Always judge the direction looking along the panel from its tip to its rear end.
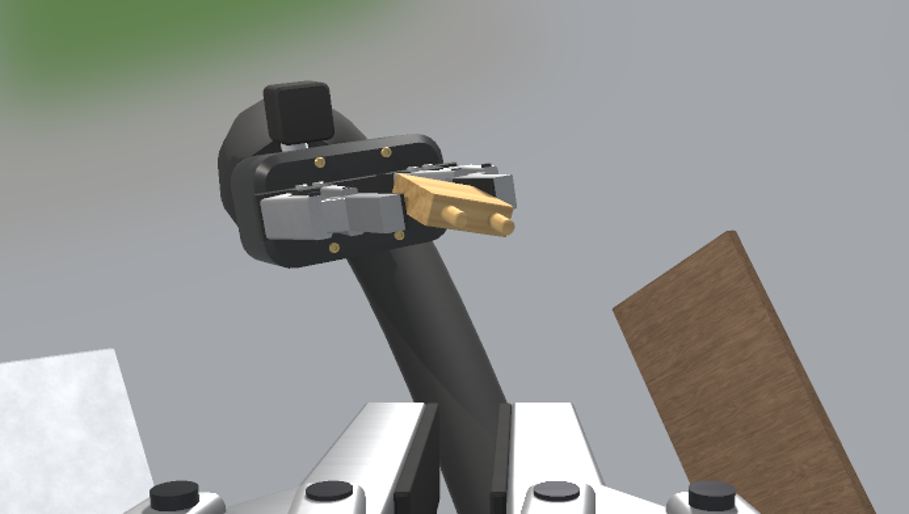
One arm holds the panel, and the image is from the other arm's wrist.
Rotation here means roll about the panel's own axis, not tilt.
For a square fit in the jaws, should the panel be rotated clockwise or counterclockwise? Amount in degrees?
18° counterclockwise

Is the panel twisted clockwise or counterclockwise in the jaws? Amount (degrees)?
18° clockwise
